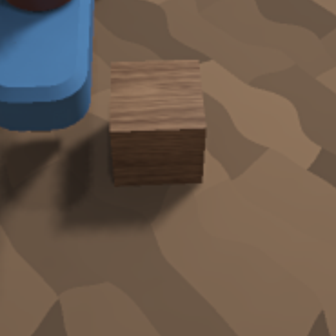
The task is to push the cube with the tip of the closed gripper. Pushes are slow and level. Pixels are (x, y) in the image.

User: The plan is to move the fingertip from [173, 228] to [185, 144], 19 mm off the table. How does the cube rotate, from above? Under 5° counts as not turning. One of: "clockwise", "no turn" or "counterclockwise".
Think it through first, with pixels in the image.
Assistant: In the image, it goes mostly up.
The center of mass is at [156, 123]. Projected to the push's height, it's at [156, 131].
The push's line passes right of the center of mass.
Pushing up, right of the center of mass, turns it counterclockwise.
Answer: counterclockwise
